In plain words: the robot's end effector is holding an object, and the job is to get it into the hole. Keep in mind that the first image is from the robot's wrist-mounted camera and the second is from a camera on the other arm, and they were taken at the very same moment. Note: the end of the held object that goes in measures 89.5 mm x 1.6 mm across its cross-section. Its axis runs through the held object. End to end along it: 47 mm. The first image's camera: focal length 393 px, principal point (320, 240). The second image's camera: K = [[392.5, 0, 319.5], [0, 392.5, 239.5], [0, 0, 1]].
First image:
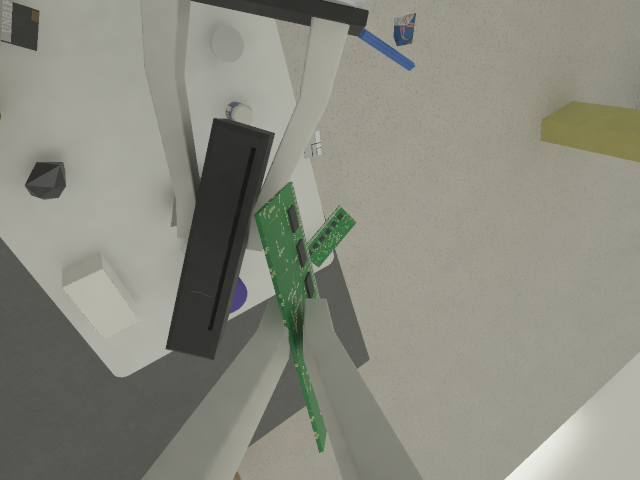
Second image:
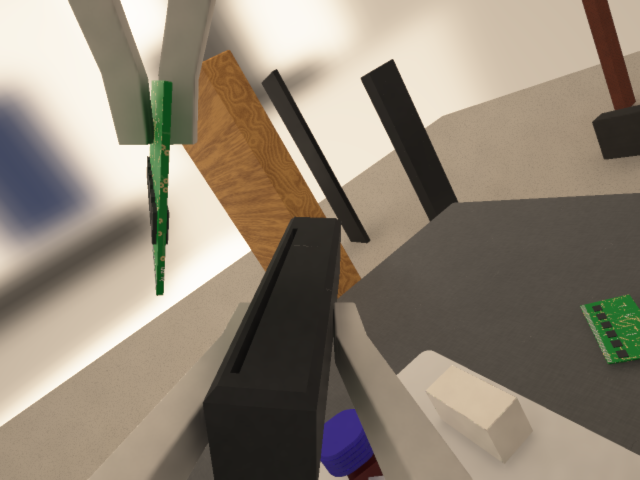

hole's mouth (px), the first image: (230, 245)
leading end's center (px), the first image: (314, 282)
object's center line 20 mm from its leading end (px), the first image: (306, 305)
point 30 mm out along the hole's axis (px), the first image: (215, 269)
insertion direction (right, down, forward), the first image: [-0.03, -0.29, 0.96]
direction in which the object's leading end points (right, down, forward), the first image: [0.14, -0.34, 0.93]
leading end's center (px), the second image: (153, 232)
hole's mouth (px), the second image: (274, 277)
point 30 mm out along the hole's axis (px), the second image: (270, 189)
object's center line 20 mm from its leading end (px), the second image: (155, 171)
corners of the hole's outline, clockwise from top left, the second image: (292, 229), (297, 230), (241, 368), (232, 367)
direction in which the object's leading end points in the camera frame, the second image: [-0.16, 0.94, 0.31]
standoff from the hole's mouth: 14.0 mm
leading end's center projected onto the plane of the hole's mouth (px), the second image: (160, 270)
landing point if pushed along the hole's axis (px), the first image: (314, 270)
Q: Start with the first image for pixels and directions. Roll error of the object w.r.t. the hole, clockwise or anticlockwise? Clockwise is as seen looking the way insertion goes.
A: anticlockwise
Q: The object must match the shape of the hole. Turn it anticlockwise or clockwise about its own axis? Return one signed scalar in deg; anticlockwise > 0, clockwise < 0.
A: -28
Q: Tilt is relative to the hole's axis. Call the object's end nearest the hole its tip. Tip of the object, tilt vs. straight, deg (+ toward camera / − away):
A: 5°
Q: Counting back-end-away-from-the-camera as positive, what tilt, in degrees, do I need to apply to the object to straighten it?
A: -5 degrees
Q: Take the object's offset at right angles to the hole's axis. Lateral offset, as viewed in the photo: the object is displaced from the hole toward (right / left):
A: Right
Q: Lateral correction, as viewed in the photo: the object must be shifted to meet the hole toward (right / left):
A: Left
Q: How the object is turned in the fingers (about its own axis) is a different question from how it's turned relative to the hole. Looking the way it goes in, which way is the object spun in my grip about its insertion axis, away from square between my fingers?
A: Counterclockwise
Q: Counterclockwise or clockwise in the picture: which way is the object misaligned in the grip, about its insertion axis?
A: counterclockwise
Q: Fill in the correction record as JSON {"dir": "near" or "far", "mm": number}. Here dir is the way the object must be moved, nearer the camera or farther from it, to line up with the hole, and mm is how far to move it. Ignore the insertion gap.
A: {"dir": "near", "mm": 2.4}
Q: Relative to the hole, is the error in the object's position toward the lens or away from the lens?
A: Away from the lens
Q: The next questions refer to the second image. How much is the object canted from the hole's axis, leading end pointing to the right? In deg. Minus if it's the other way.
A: -10
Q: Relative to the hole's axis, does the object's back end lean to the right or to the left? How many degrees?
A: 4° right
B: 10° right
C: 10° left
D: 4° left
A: B
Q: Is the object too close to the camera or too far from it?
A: Too far
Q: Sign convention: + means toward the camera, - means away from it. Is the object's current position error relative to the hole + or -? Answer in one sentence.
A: The error is -.
